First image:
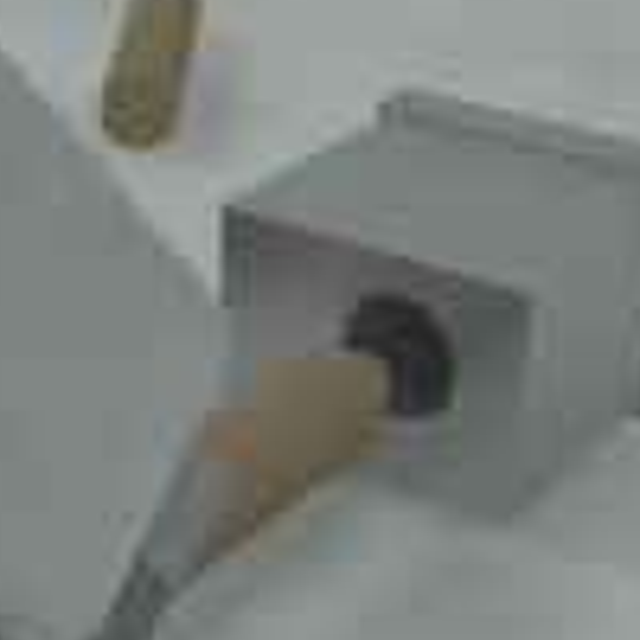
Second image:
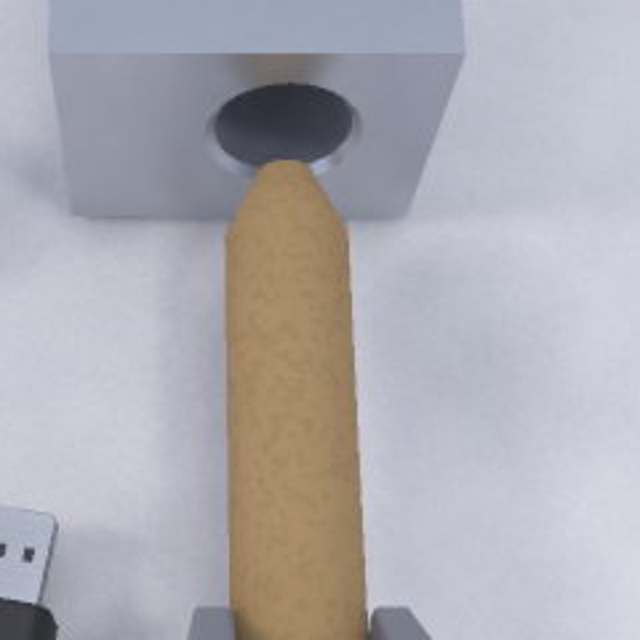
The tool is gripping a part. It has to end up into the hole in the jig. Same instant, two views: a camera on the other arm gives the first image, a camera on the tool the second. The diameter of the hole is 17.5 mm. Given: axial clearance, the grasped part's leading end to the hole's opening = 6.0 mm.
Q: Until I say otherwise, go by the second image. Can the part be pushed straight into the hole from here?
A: Yes. It's lined up and straight, so push it straight in.
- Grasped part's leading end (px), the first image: (368, 379)
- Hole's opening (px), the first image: (392, 362)
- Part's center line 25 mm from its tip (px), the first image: (260, 453)
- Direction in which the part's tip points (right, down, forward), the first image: [0.56, -0.50, 0.66]
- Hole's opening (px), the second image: (282, 135)
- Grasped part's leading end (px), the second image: (284, 176)
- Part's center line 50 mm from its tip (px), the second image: (296, 561)
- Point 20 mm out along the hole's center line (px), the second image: (286, 276)
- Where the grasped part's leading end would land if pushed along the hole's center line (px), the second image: (282, 135)
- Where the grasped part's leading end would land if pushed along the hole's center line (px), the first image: (392, 362)
